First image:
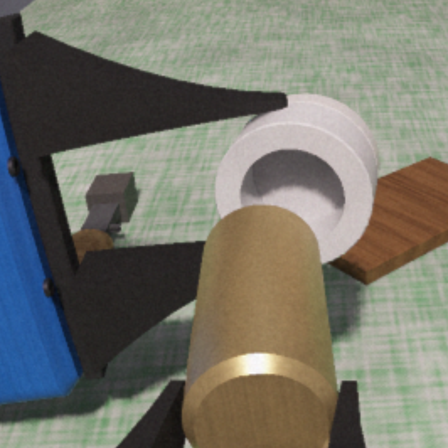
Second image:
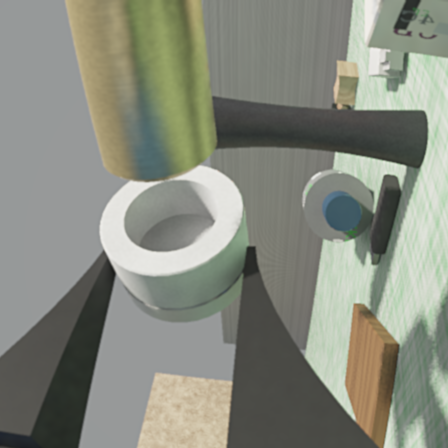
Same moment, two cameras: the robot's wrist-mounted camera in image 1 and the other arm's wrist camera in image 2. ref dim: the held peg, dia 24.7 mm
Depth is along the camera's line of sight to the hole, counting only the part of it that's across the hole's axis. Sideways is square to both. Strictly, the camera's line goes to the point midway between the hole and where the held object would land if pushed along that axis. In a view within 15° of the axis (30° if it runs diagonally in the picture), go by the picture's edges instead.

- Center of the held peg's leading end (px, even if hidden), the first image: [261, 253]
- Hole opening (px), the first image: [292, 198]
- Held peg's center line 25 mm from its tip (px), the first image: [260, 315]
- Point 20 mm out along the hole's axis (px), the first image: [276, 237]
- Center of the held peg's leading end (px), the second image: [160, 156]
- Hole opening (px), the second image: [170, 213]
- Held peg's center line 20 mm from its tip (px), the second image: [145, 68]
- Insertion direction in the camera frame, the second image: [0.05, 0.61, 0.79]
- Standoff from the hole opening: 22 mm
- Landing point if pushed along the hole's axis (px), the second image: [179, 222]
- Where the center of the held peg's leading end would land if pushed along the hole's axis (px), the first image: [280, 210]
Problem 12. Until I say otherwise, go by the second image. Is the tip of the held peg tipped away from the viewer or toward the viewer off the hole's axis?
Toward
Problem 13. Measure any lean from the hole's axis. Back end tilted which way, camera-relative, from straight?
Away from the camera.
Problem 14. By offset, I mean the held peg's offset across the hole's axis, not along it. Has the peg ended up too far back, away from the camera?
No
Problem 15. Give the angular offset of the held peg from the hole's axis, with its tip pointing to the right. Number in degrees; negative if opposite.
-4
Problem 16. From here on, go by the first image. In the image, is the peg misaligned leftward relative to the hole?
Yes
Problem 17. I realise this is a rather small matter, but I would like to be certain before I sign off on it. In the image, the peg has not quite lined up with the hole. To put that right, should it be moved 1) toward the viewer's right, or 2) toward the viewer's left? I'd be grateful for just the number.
1
